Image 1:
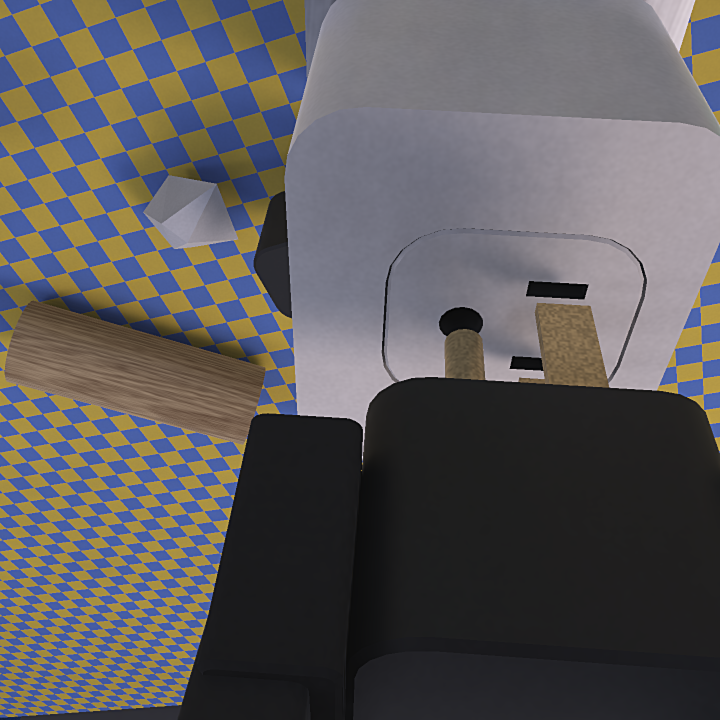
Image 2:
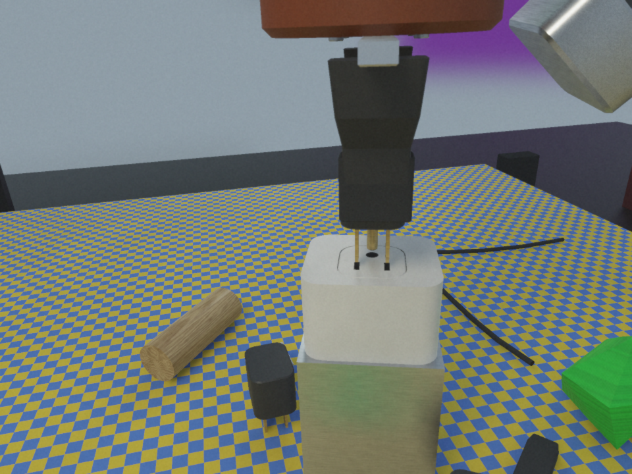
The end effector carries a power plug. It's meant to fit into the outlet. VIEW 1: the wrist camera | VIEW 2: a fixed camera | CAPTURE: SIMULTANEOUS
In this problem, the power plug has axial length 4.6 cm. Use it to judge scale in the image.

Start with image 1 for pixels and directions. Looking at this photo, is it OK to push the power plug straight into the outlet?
Yes. It's lined up and straight, so guide it straight in.
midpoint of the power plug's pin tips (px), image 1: (510, 343)
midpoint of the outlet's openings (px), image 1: (506, 326)
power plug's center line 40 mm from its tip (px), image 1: (544, 653)
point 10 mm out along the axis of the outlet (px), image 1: (512, 382)
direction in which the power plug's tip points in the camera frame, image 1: [0.07, -0.70, 0.71]
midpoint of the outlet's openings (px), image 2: (371, 260)
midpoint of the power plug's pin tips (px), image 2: (372, 254)
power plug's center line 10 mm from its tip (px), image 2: (372, 233)
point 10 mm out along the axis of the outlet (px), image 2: (372, 239)
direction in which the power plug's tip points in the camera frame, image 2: [0.04, 0.91, 0.41]
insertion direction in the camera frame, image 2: [0.04, 0.91, 0.41]
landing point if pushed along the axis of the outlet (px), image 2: (371, 261)
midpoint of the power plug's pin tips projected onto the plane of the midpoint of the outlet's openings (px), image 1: (508, 326)
